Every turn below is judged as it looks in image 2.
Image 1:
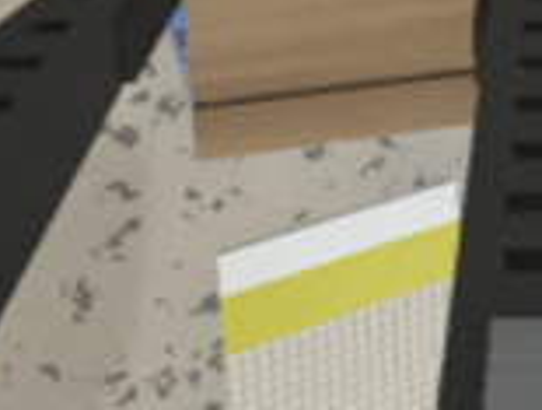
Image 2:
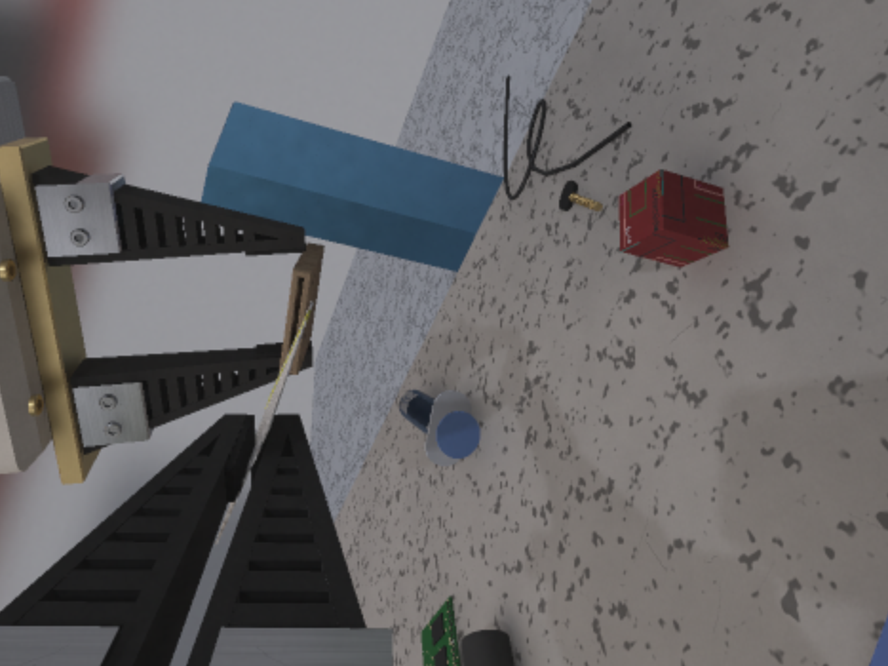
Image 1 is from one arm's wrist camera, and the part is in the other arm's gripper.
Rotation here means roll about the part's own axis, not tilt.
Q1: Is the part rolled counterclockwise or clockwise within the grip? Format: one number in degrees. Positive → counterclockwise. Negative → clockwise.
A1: -24

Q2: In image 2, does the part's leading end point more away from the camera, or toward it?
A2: away

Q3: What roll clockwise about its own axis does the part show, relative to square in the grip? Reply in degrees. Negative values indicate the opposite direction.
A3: 24
